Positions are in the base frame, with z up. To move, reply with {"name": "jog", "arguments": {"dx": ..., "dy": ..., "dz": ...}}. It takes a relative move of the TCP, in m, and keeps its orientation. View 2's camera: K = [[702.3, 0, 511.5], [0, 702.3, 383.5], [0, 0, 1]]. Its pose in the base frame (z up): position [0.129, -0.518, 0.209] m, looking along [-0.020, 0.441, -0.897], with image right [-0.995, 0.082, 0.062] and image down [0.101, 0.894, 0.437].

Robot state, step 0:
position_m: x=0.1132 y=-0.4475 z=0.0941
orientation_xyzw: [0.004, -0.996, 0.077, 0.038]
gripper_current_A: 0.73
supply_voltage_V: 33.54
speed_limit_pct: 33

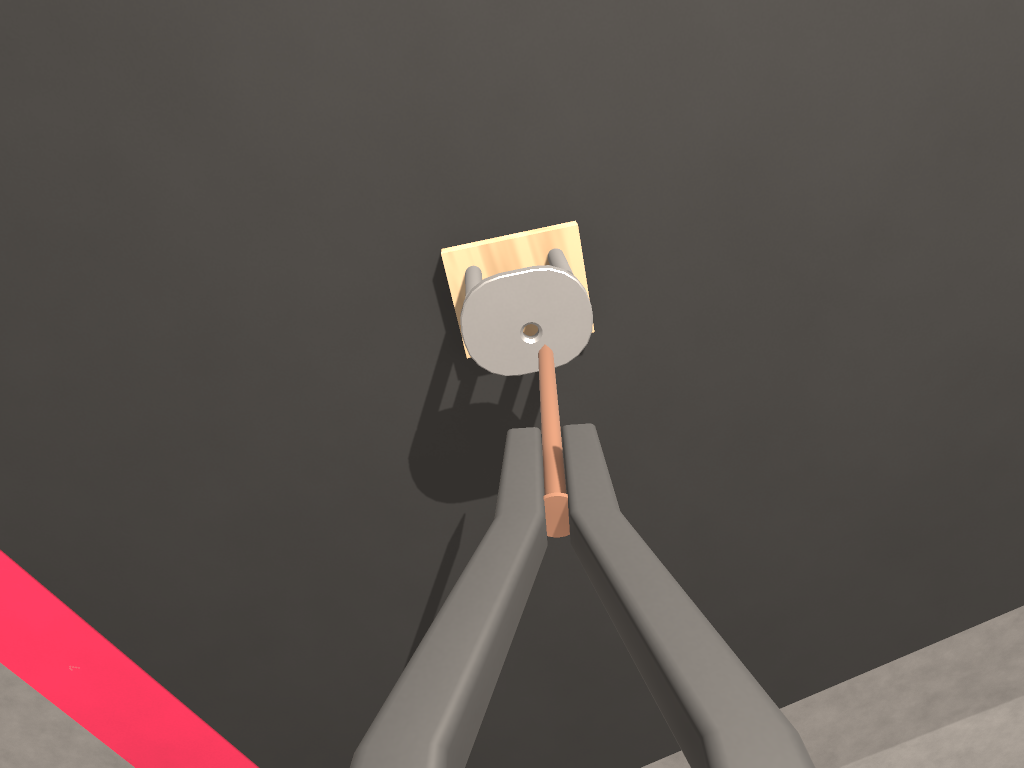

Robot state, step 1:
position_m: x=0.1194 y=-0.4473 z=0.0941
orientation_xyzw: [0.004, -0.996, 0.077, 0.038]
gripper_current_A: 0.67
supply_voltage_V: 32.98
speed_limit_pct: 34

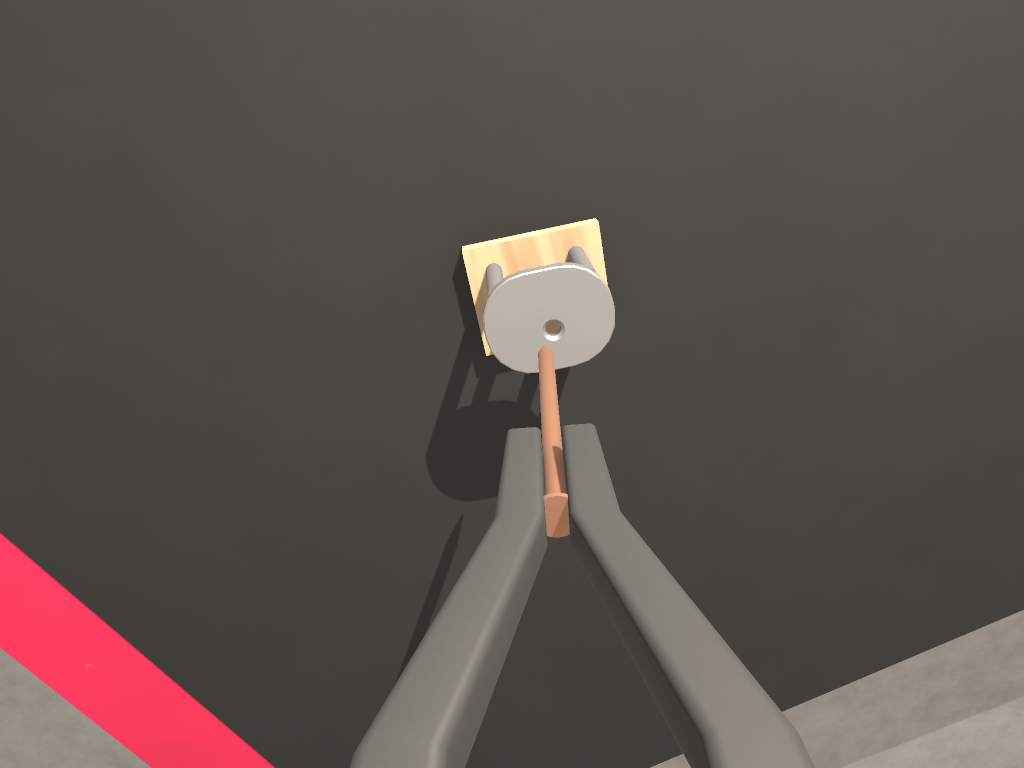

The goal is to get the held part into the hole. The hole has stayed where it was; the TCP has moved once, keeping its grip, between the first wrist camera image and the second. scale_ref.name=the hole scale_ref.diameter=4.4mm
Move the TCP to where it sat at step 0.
{"name": "jog", "arguments": {"dx": -0.0062, "dy": -0.0002, "dz": 0.0000}}
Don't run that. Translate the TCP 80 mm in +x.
{"name": "jog", "arguments": {"dx": 0.0800, "dy": 0.0000, "dz": 0.0000}}
